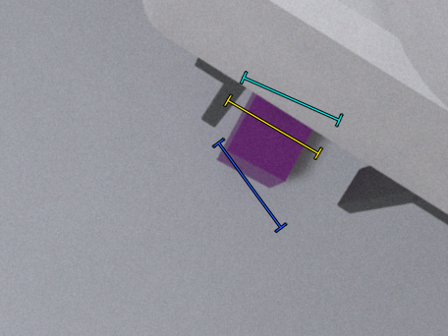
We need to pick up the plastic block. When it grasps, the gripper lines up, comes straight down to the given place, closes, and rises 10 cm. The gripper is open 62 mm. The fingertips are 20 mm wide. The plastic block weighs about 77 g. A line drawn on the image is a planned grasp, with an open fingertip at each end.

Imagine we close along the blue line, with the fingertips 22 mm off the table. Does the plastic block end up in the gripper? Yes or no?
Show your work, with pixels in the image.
Open fingertips: (218, 142) and (280, 227)
Way in: clear.
The fingers overlap it by 17 mm from their tips.
They meet a corner or a slope.
That's too steep for friction to hold.
Answer: No
